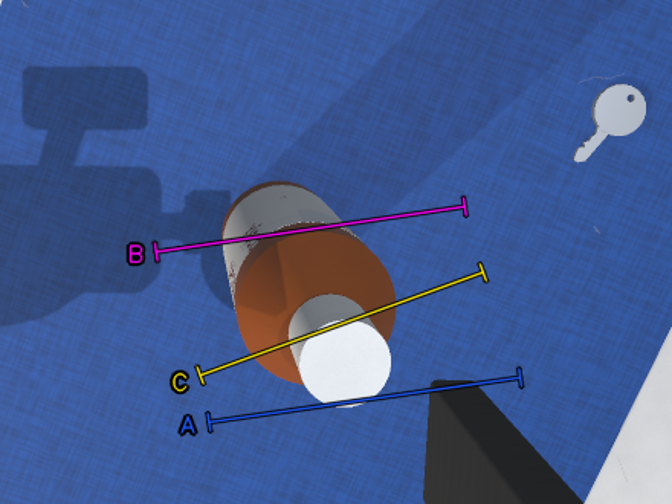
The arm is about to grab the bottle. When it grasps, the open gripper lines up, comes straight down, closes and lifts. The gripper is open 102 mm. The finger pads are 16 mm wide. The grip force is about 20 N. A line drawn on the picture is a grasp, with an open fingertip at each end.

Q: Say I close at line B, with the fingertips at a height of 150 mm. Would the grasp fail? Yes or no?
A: Yes
